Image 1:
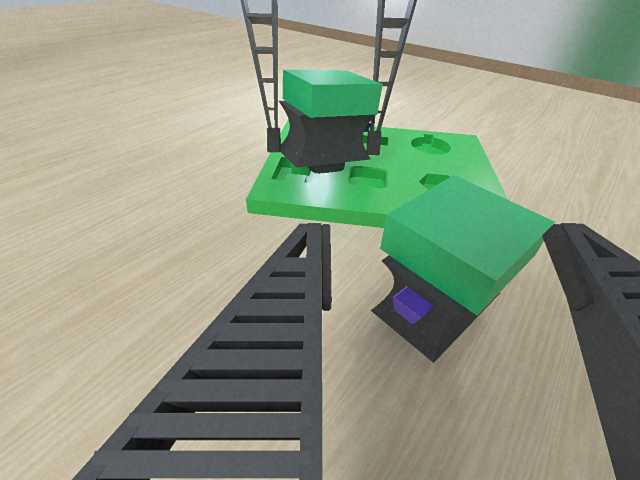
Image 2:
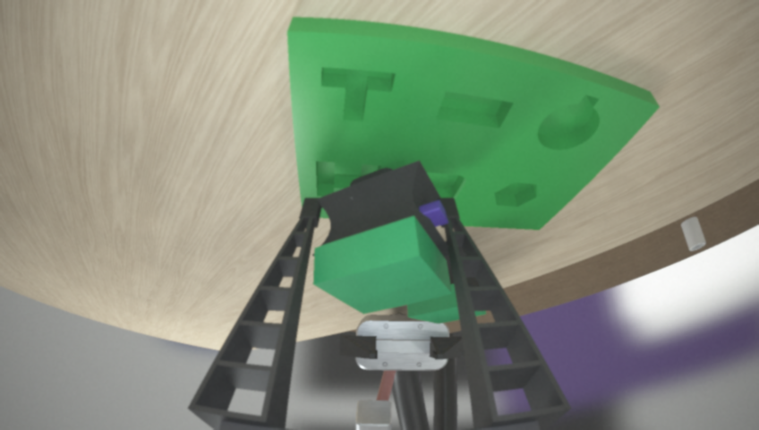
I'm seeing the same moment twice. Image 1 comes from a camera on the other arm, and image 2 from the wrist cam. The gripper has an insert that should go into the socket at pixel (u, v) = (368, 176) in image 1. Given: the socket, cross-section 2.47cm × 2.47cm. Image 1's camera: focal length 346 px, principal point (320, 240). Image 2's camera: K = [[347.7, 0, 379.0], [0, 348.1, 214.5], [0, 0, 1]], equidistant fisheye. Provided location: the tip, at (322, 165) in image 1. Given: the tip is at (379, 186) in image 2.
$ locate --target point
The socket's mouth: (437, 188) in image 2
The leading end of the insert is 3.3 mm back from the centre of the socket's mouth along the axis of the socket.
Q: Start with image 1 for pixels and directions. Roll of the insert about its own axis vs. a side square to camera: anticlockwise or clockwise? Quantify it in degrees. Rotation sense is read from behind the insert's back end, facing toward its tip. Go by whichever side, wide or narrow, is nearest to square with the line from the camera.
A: anticlockwise, 29°
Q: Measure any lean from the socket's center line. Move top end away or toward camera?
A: toward
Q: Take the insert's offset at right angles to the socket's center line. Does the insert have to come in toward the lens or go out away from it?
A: in
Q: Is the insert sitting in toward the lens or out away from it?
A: out
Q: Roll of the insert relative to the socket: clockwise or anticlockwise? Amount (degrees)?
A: anticlockwise, 34°
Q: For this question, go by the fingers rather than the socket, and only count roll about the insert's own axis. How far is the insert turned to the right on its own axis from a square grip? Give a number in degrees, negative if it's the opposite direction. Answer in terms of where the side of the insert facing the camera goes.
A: +26
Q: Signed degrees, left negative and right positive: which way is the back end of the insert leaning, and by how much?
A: +2°
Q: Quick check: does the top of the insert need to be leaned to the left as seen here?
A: Yes.
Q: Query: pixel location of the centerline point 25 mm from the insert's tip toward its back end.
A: (326, 128)
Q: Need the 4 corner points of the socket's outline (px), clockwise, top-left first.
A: (351, 165), (386, 169), (386, 188), (348, 184)
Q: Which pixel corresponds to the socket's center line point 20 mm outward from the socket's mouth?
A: (372, 149)
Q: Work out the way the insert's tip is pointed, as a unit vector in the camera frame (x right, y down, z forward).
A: [-0.09, 0.82, 0.56]
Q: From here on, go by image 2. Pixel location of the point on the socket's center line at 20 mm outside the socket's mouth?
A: (440, 221)
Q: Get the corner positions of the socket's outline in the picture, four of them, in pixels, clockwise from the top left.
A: (420, 172), (466, 177), (452, 201), (409, 198)
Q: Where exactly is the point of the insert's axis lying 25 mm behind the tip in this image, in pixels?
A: (382, 228)
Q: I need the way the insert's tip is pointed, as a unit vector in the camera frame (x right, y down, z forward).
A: [-0.06, -0.81, 0.58]
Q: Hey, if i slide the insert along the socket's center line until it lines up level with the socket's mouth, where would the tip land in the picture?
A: (379, 181)
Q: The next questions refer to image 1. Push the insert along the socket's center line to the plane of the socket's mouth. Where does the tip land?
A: (322, 170)
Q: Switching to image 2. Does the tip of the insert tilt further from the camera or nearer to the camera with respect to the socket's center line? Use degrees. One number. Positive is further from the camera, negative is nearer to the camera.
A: +6
